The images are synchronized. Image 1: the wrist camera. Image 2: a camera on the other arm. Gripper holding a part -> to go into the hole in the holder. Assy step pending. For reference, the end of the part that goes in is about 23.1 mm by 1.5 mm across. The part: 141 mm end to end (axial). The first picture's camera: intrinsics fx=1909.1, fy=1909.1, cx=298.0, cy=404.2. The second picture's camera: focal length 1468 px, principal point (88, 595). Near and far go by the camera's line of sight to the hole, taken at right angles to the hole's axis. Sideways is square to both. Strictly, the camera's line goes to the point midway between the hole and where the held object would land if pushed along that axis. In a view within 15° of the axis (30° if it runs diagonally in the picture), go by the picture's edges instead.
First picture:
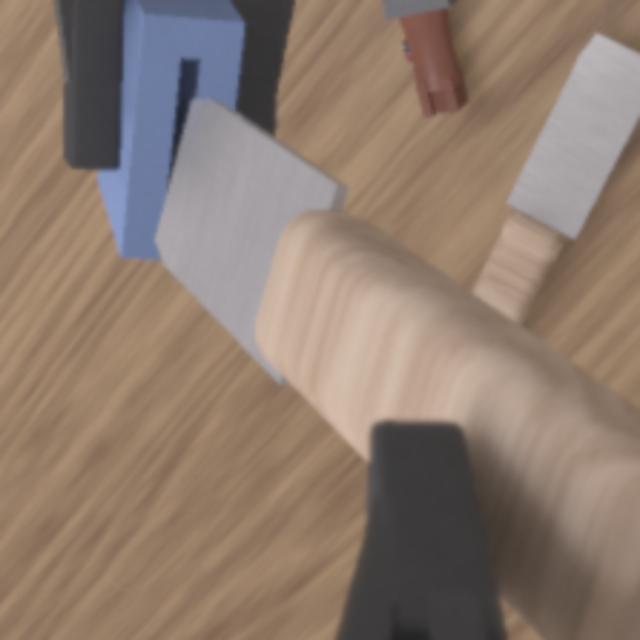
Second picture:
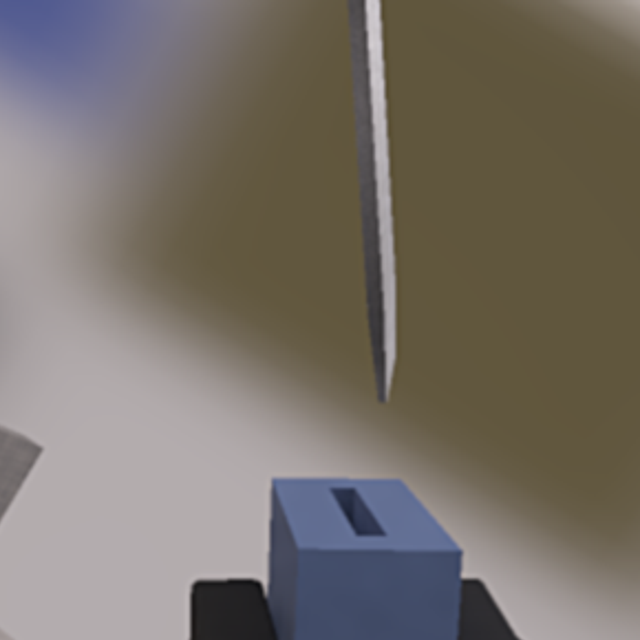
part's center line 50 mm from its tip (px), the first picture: (289, 266)
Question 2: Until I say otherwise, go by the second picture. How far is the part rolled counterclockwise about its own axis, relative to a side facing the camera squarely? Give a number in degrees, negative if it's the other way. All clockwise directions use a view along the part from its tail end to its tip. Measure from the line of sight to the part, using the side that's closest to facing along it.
-3.0
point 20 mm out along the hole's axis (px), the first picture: (201, 184)
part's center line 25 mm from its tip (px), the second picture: (371, 109)
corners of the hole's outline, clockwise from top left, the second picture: (328, 487), (354, 487), (387, 536), (356, 535)
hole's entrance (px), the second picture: (355, 509)
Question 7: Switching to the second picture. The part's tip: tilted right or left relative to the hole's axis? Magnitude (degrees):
right, 6.4°
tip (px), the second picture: (387, 378)
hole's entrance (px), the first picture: (181, 142)
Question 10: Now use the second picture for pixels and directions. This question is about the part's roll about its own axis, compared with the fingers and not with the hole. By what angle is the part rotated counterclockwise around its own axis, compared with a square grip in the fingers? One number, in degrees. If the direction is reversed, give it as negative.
-14.8
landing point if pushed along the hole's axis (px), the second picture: (380, 509)
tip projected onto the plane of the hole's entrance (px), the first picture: (164, 143)
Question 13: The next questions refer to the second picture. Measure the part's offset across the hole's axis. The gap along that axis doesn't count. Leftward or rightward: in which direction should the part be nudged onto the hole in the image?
Leftward
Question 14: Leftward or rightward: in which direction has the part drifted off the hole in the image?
Rightward
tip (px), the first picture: (176, 170)
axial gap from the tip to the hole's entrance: 12.9 mm
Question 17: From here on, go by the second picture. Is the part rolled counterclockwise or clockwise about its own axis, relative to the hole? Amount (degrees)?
clockwise, 10.4°
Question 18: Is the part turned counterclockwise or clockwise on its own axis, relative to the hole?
clockwise
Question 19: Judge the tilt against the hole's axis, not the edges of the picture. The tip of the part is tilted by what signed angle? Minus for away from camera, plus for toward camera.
-6.0°
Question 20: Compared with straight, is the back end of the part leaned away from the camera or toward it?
Toward the camera
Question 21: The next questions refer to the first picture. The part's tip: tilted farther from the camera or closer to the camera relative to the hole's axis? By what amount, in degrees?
farther, 0.9°
